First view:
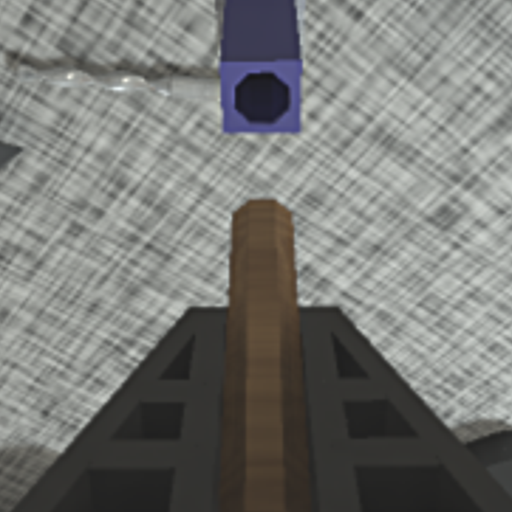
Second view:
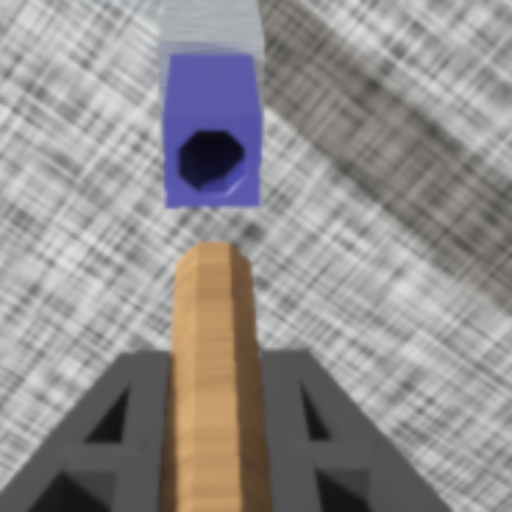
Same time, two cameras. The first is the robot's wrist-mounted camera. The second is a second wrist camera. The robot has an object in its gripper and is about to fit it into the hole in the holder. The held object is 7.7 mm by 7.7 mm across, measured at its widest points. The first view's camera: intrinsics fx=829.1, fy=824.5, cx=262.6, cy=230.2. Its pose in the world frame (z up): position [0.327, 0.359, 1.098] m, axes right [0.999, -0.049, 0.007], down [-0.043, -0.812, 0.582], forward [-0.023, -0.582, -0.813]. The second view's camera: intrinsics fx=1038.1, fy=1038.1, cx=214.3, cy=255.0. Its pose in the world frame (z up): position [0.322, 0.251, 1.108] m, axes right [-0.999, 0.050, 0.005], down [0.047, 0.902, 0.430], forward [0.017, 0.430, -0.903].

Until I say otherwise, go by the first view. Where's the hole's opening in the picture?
(261, 98)
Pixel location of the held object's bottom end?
(262, 223)
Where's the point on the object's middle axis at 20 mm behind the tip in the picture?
(263, 330)
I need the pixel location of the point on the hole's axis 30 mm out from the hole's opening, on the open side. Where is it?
(262, 202)
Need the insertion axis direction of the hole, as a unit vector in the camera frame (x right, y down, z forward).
[-0.01, -0.58, 0.81]
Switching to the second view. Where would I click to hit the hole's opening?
(212, 162)
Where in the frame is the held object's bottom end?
(213, 275)
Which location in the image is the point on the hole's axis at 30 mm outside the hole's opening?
(213, 261)
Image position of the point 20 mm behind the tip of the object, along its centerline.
(214, 380)
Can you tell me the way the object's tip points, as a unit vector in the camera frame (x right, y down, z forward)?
[-0.01, -0.43, 0.90]
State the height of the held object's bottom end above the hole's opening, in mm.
34
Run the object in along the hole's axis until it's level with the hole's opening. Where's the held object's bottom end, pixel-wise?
(212, 159)
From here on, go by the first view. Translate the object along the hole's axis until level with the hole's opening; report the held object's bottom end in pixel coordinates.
(261, 101)
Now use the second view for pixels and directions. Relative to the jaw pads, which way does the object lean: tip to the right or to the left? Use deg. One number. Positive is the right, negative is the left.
0.0
